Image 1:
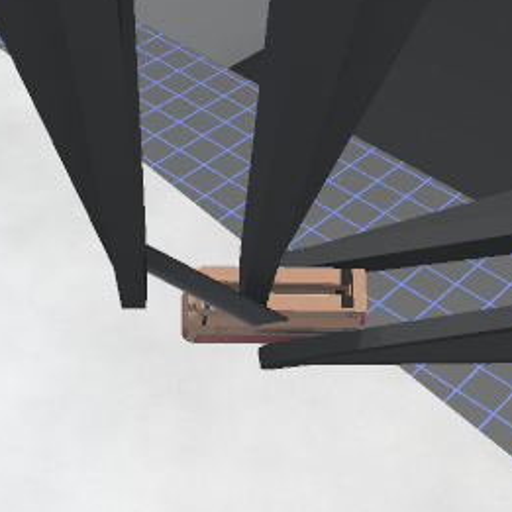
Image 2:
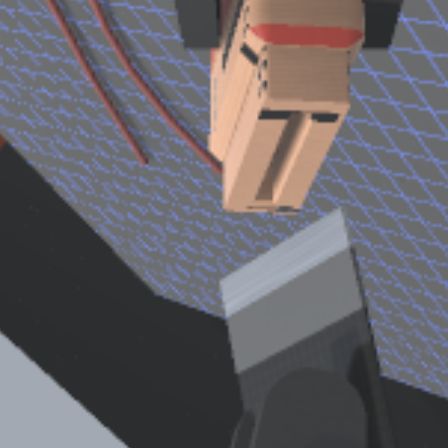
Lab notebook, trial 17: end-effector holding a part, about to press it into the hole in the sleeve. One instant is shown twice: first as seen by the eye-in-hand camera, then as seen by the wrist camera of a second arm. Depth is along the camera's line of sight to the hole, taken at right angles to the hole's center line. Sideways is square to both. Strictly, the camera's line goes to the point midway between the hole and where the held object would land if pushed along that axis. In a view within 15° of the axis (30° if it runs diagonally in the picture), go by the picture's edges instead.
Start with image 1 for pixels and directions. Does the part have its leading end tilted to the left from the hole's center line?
yes
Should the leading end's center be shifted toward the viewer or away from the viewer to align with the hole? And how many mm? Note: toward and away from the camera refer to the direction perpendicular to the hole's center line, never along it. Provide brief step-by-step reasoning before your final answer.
Image 1: leading end at [194, 295], hole at [284, 288]
Image 2: leading end at [279, 245], hole at [282, 161]
Let g be the gap along the axis, d the offset away from image 1's camera, and s the offset to the right in image 1
s ≈ -12.4 mm
In image 1 it looks -9.5 mm out along the axis: 0.29 g + 0.95 d + 0.12 s = -9.5
In image 2 it looks 8.4 mm out along the axis: 0.93 g - 0.23 d - 0.28 s = 8.4
Solving: g = 3.0 mm, d = -9.3 mm
=> 9.3 mm away
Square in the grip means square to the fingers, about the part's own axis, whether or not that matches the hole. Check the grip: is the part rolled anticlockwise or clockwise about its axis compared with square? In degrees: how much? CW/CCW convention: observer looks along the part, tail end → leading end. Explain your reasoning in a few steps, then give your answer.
Across its leading end, its midline runs from [138, 265] to [250, 324]
Square in the fingers, that would run from [130, 294] to [257, 295]
So it's rolled about 27° clockwise
=> 27° clockwise
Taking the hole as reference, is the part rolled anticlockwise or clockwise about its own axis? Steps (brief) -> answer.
Across its leading end, its midline runs from [138, 265] to [250, 324]
Matched to the hole, that would run from [130, 294] to [257, 296]
So it's rolled about 26° clockwise
=> clockwise
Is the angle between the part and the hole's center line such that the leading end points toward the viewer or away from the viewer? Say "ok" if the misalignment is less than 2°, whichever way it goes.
away
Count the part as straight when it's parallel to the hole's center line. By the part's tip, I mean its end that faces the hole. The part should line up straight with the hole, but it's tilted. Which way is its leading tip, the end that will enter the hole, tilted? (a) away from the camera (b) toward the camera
a
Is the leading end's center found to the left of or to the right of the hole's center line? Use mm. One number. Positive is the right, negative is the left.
-12.4
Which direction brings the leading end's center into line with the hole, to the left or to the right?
right
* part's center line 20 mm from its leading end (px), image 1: [208, 287]
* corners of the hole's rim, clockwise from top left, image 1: [217, 282], [349, 285], [349, 294], [217, 292]
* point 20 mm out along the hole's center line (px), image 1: [307, 257]
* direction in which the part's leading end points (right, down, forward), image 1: [-0.10, 0.05, 0.99]
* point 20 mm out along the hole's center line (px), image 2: [285, 376]
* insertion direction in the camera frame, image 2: [-0.01, -0.90, 0.43]
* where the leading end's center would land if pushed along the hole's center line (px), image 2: [279, 217]
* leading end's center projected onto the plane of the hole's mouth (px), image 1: [193, 299]
